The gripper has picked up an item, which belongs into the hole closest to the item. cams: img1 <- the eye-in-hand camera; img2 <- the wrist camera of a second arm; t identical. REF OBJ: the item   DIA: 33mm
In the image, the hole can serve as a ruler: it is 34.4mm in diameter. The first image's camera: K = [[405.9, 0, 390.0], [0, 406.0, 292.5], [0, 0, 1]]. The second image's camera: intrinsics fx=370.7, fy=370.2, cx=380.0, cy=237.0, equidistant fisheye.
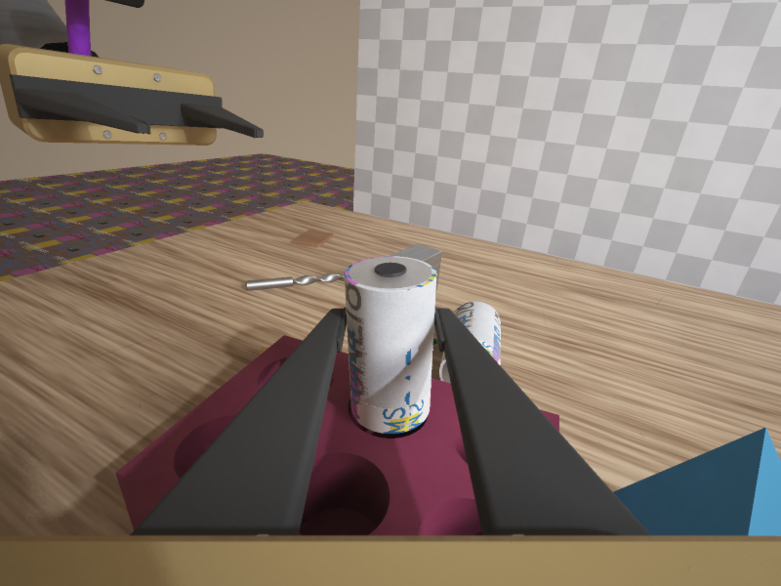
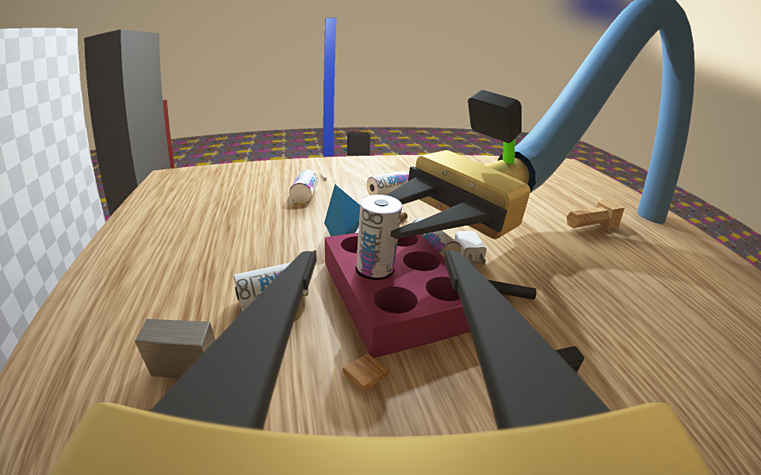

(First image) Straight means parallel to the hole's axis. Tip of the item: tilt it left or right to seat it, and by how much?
Left by 4°
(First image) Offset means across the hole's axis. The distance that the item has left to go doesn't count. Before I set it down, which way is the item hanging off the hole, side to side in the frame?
Right
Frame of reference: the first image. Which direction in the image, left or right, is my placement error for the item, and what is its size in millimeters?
Right, 0.9 mm
